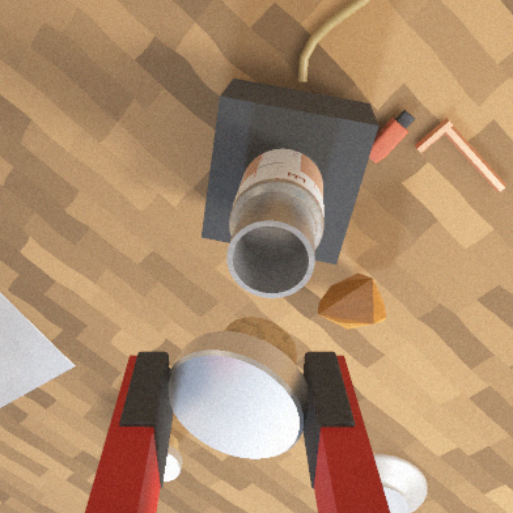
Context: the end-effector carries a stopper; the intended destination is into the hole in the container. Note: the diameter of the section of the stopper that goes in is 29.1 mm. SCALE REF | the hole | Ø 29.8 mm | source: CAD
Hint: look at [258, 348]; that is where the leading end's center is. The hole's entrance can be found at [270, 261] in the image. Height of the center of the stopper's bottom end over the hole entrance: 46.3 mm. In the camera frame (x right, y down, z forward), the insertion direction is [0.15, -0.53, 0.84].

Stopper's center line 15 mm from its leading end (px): [244, 379]
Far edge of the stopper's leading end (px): [254, 376]
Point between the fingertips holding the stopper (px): [236, 383]
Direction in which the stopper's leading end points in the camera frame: [0.33, -0.53, 0.78]
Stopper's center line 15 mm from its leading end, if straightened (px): [254, 380]
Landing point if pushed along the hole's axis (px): [270, 276]
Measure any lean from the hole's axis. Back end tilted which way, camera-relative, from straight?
Away from the camera.
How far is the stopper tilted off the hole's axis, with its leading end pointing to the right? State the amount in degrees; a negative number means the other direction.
11
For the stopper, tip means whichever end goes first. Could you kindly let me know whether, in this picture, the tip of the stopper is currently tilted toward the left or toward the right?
The tip is tilted toward the right.
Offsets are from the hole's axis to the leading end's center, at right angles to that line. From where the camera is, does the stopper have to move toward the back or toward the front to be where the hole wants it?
front
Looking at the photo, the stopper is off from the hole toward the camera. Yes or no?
No
